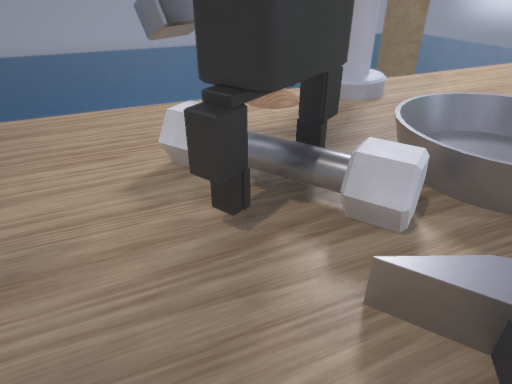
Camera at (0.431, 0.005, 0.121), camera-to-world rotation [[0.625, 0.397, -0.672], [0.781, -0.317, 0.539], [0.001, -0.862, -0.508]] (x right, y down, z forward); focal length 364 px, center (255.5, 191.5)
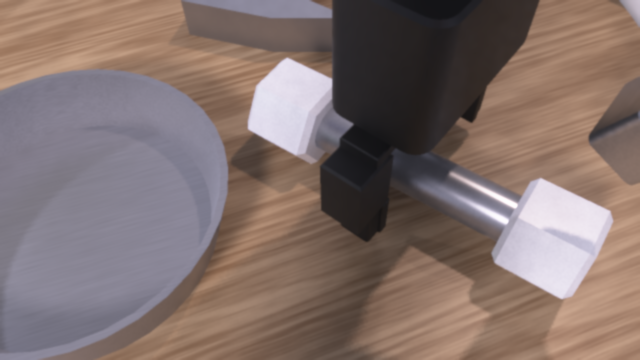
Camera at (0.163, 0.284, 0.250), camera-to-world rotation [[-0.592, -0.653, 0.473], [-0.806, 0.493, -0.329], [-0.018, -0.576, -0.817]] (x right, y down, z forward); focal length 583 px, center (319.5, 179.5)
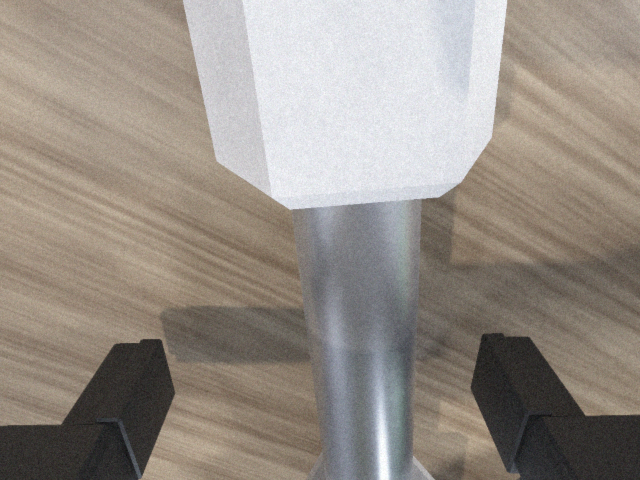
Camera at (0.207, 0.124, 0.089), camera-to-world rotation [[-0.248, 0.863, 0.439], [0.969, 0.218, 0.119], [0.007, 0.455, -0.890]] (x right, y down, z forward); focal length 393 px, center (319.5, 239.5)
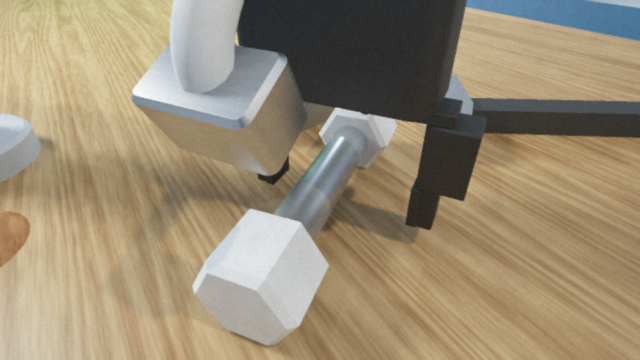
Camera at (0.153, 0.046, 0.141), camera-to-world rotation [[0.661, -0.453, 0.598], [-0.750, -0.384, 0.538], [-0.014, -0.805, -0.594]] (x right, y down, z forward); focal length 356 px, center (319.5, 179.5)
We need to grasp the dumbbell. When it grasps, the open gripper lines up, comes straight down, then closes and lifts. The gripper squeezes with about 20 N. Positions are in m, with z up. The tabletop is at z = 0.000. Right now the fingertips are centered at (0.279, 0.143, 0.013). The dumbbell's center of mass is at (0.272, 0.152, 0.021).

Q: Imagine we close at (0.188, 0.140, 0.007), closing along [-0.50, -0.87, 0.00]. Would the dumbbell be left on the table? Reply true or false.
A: true
